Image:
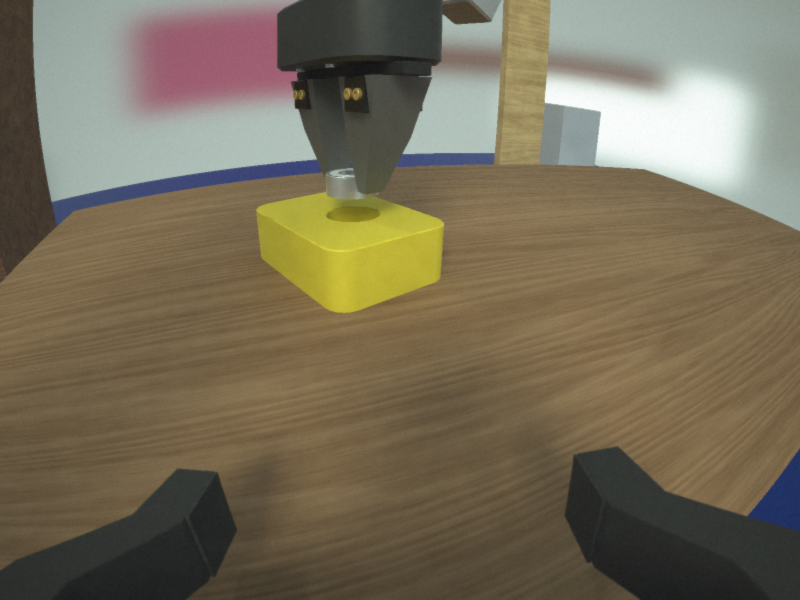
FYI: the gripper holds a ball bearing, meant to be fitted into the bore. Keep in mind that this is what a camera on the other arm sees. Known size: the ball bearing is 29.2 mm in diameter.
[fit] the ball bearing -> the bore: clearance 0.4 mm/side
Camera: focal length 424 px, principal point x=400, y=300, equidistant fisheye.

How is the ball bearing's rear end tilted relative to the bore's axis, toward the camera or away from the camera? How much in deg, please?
0 degrees
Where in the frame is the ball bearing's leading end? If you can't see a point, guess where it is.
x=352, y=192
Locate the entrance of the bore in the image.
x=352, y=213
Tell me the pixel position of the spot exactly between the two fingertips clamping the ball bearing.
x=352, y=186
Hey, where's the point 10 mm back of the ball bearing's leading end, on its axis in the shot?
x=352, y=175
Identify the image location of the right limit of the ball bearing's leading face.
x=378, y=192
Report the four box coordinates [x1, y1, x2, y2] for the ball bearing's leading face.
[326, 187, 378, 199]
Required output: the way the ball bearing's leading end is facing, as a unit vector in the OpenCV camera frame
[-0.03, 0.88, 0.47]
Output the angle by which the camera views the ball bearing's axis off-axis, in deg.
76 degrees
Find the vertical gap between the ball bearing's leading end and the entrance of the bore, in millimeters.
12.1 mm
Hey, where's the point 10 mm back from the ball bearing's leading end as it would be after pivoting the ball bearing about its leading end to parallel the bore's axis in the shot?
x=352, y=175
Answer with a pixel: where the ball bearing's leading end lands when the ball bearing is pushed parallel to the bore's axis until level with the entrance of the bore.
x=352, y=213
